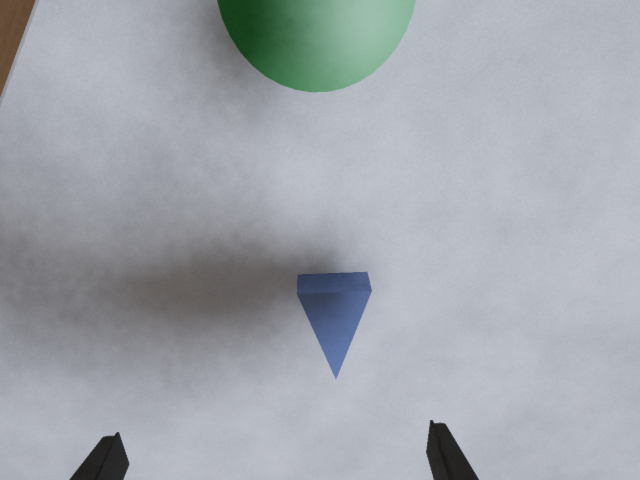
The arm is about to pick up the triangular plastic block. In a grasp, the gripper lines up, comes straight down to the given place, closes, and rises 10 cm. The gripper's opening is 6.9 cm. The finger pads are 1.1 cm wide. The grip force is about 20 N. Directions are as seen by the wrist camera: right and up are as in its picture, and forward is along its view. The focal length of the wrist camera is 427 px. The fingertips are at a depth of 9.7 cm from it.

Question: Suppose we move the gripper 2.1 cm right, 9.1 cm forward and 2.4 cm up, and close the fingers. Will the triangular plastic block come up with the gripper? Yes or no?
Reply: Yes
